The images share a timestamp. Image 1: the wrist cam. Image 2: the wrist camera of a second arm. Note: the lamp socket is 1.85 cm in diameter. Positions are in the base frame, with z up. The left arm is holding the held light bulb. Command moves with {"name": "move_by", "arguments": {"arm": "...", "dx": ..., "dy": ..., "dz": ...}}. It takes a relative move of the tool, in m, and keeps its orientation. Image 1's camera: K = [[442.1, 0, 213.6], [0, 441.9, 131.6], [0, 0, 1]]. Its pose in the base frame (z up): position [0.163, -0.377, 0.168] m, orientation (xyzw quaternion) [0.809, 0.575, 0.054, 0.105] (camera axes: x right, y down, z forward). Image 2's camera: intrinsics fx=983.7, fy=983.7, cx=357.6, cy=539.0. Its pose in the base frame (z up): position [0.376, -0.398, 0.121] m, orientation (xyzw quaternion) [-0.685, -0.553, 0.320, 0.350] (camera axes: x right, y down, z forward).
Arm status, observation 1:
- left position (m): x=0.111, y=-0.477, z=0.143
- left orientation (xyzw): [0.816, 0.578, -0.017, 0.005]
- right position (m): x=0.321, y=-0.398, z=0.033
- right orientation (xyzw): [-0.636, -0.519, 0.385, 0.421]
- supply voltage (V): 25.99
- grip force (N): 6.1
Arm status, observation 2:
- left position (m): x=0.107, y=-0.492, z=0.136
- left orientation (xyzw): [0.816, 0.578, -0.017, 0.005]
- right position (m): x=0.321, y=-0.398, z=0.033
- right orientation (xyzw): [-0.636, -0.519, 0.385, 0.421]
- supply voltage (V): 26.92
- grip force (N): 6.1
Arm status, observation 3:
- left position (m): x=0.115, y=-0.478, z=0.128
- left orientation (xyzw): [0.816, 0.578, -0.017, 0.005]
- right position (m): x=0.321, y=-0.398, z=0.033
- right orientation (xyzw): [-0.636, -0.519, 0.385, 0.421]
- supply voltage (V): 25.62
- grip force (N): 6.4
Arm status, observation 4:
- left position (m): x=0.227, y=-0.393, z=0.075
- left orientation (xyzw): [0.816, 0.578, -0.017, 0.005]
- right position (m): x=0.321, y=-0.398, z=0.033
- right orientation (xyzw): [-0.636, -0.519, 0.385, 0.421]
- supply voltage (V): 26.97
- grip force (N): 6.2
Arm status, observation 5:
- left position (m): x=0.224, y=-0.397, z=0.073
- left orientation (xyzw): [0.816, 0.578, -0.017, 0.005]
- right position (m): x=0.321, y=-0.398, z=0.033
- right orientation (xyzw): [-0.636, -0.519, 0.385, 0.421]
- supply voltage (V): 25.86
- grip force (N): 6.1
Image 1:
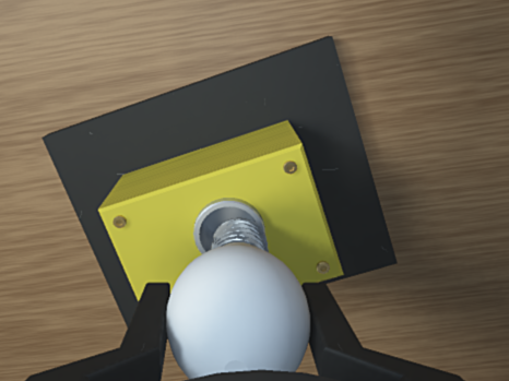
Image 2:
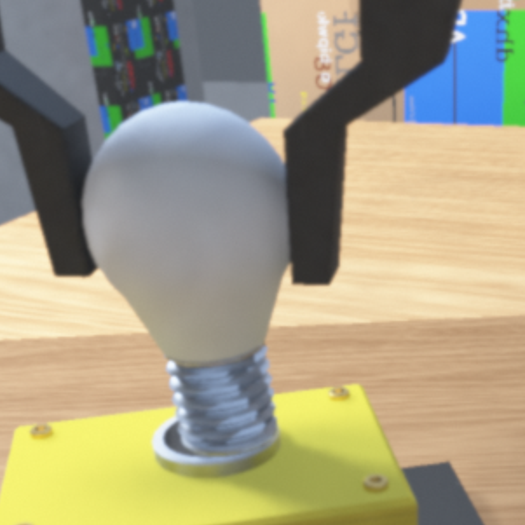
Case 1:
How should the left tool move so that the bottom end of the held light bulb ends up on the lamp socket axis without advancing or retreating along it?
{"name": "move_by", "arguments": {"arm": "left", "dx": -0.003, "dy": -0.002, "dz": 0.000}}

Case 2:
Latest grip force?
6.1 N

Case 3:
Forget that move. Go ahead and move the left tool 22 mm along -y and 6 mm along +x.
{"name": "move_by", "arguments": {"arm": "left", "dx": 0.006, "dy": -0.022, "dz": 0.000}}
